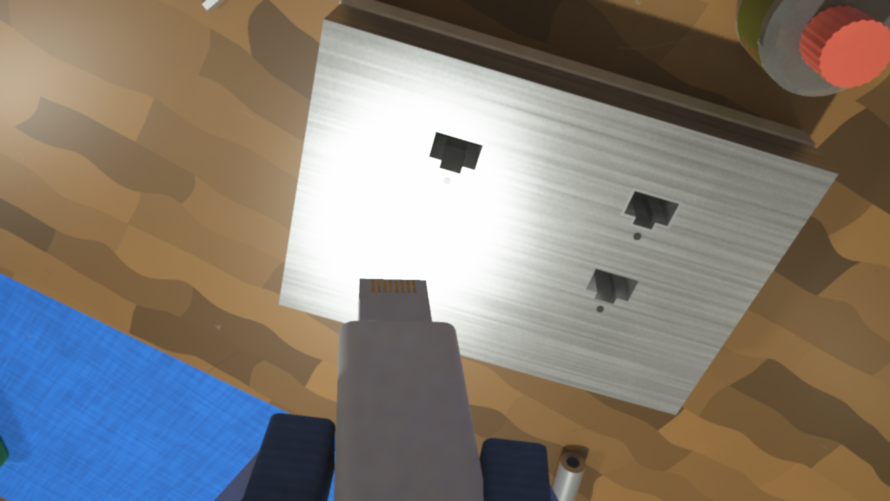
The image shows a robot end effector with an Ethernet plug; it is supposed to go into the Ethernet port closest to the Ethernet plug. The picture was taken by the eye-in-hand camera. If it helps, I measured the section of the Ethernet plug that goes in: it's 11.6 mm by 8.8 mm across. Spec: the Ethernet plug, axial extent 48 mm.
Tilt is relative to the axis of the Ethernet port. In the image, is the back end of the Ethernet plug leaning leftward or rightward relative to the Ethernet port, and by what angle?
Rightward, 13°
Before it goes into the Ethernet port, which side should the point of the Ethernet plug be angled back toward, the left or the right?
It should be angled back toward the right.
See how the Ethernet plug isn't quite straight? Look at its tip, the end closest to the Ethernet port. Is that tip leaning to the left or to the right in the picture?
Left
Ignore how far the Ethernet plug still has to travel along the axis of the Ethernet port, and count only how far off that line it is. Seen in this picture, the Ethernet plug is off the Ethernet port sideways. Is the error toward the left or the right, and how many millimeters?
Toward the left, 5.1 mm
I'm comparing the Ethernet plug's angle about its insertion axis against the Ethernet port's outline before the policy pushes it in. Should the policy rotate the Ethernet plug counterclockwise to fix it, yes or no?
No.
